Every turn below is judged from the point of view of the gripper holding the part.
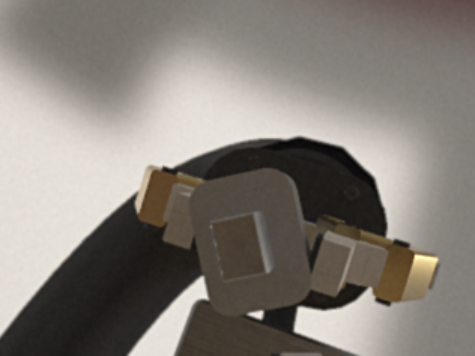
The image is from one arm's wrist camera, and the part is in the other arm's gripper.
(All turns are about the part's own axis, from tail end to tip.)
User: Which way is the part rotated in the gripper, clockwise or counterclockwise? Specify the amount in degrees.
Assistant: Clockwise, 29.7°
